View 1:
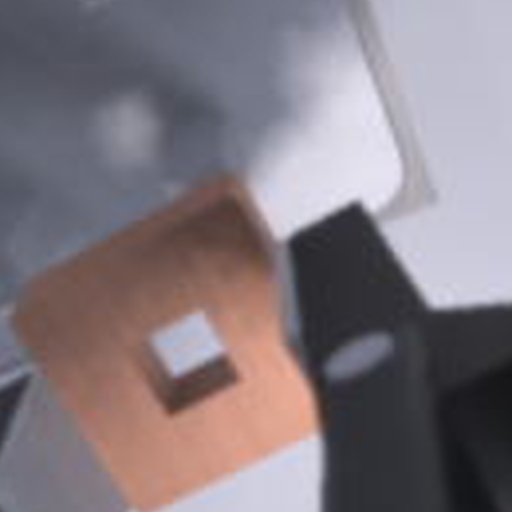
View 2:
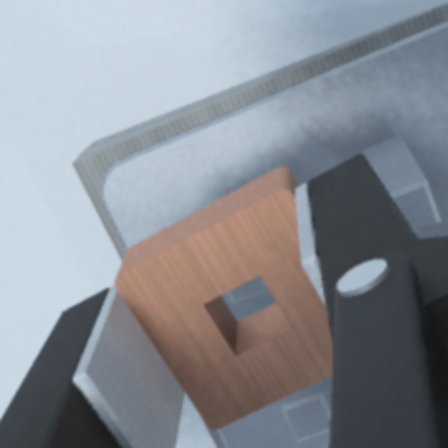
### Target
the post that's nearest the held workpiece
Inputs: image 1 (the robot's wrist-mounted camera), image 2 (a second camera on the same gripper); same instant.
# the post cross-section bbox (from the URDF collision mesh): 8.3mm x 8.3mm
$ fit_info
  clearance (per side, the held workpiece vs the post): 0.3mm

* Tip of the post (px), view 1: (204, 200)
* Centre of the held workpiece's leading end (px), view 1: (188, 327)
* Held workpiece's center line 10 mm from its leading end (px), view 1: (185, 361)
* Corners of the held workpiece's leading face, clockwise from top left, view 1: (21, 282), (235, 165), (349, 371), (146, 472)
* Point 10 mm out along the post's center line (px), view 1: (203, 221)
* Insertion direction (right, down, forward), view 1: [0.00, -0.41, 0.91]
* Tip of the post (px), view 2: (244, 276)
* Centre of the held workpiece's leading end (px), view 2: (249, 284)
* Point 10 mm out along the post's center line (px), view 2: (242, 299)
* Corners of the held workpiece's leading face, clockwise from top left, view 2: (122, 250), (286, 162), (371, 317), (215, 394)
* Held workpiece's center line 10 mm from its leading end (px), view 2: (247, 312)
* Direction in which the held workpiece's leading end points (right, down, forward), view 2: [0.00, -0.40, 0.92]
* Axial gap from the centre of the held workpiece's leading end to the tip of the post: 23.9 mm
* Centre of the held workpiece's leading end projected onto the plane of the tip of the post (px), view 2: (251, 232)
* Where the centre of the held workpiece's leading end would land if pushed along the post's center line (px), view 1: (194, 261)
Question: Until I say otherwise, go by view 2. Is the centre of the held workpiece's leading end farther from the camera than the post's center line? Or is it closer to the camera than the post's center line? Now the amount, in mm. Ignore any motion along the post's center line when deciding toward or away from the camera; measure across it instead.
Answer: 8.2 mm closer
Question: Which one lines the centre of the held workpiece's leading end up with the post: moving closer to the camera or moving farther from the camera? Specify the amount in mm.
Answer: 8.2 mm farther
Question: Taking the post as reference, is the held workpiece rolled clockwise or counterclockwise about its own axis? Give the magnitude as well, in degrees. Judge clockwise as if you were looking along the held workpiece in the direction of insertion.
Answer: 6.1° counterclockwise
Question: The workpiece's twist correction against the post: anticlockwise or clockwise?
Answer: The twist correction is clockwise.
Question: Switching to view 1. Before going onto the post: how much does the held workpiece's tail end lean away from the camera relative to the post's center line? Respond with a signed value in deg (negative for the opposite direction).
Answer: -0.6
